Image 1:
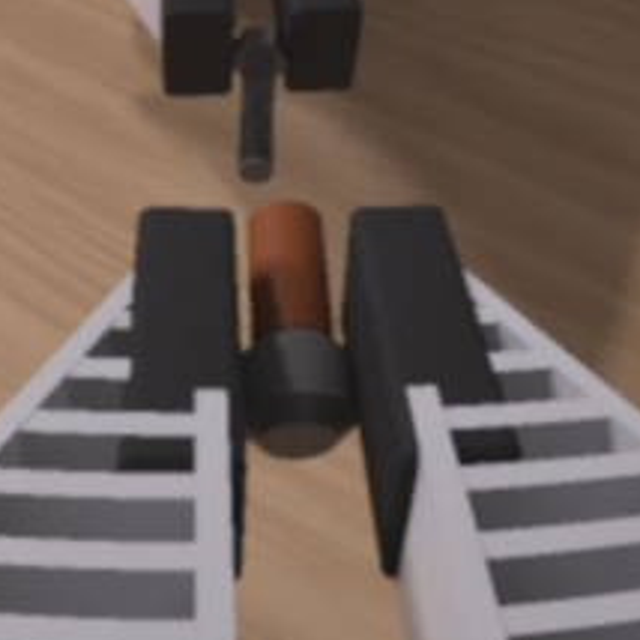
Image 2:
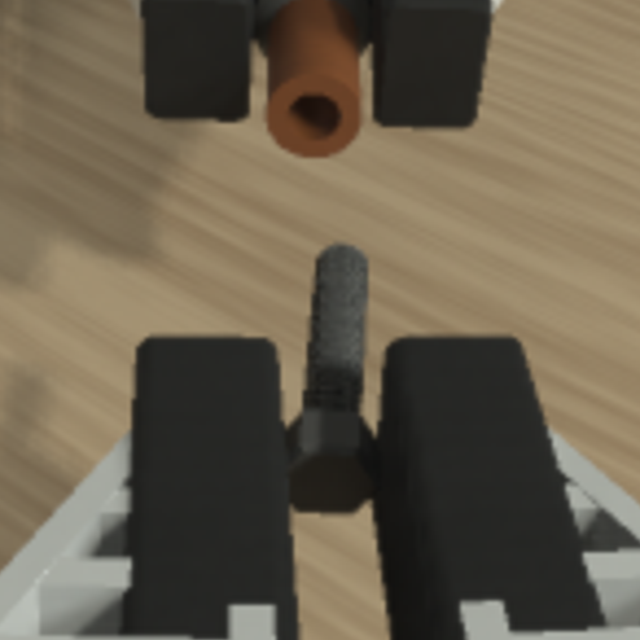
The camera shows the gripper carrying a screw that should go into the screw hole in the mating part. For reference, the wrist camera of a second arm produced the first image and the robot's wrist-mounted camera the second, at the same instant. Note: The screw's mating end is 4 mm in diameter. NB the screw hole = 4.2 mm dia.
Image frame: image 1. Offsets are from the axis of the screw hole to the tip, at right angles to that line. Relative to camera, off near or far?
Far

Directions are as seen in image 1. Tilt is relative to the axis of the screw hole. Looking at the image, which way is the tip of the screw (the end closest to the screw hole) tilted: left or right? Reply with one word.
left

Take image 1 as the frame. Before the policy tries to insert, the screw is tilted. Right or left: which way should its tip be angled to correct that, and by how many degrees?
Right, 3.0 degrees

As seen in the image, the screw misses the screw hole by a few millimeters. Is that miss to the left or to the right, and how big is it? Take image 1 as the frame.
To the left, 2.7 mm

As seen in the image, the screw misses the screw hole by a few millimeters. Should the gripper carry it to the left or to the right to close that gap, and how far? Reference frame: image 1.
To the right, 2.7 mm

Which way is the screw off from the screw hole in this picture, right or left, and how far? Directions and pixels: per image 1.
Left, 2.7 mm

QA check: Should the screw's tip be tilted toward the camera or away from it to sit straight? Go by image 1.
The tip should be tilted 4.1° away from the camera.

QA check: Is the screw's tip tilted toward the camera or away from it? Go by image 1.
The tip is tilted 4.1° toward the camera.

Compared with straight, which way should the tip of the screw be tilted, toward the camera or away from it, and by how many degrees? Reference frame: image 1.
Away from the camera, 4.1°
